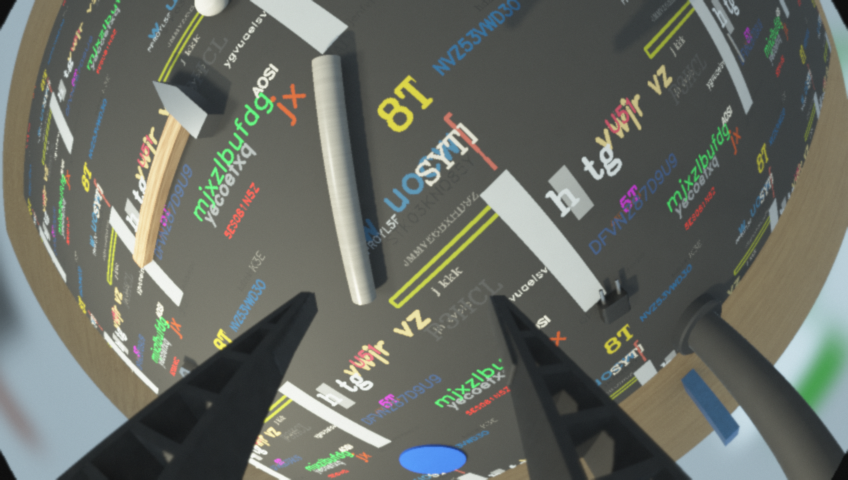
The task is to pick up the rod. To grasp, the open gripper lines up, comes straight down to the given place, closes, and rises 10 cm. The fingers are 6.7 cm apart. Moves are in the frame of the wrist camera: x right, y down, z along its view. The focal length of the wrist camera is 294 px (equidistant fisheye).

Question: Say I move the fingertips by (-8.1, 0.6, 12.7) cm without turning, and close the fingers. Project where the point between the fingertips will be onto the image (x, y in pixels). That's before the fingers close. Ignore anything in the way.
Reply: (317, 276)

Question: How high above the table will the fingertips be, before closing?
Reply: 1.0 cm

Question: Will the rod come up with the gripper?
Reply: No.

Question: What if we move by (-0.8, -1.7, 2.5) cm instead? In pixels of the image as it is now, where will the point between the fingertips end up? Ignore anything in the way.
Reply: (386, 256)

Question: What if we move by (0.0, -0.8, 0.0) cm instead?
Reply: (400, 284)

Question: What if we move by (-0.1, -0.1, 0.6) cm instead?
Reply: (398, 299)

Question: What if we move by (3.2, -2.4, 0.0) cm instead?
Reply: (483, 240)

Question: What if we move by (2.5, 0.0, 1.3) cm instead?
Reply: (461, 298)

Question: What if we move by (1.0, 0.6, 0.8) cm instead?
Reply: (426, 315)

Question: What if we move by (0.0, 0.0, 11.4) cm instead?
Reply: (412, 272)

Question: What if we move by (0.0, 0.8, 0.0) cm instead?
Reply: (400, 324)
